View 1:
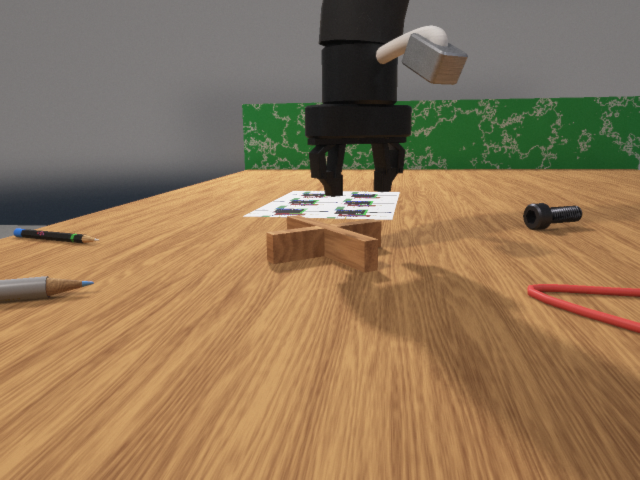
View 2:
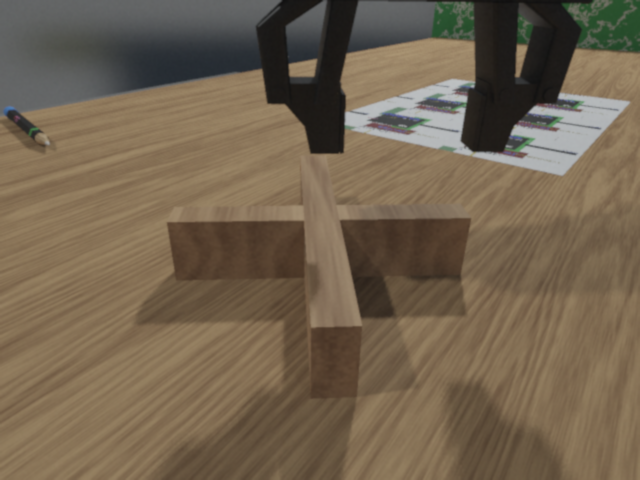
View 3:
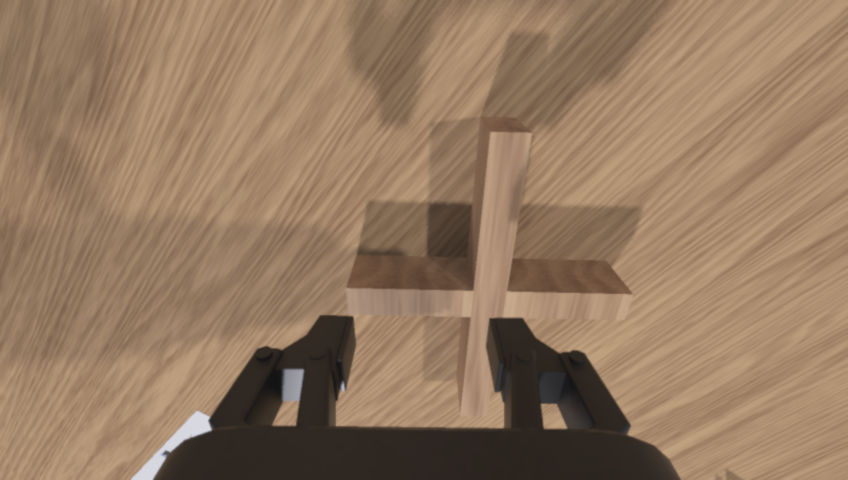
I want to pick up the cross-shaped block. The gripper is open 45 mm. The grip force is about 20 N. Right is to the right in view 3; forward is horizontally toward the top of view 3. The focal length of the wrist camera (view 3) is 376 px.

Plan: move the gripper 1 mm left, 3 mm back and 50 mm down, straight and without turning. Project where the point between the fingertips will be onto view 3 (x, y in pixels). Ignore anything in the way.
[420, 260]

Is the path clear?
No
